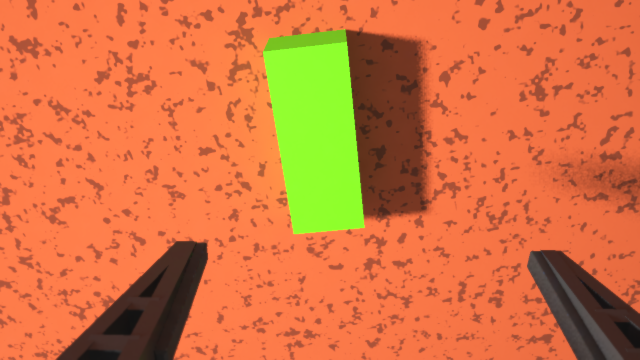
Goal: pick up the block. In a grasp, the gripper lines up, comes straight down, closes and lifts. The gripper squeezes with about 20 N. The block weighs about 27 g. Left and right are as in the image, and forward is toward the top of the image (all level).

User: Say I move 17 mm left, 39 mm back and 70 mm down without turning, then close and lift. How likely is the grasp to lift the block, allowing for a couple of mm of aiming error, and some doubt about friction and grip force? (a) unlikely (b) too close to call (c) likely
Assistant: a

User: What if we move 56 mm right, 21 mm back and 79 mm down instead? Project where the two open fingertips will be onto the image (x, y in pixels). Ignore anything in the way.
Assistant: (406, 175) and (598, 179)

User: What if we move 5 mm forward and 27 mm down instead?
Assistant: (226, 175) and (497, 181)
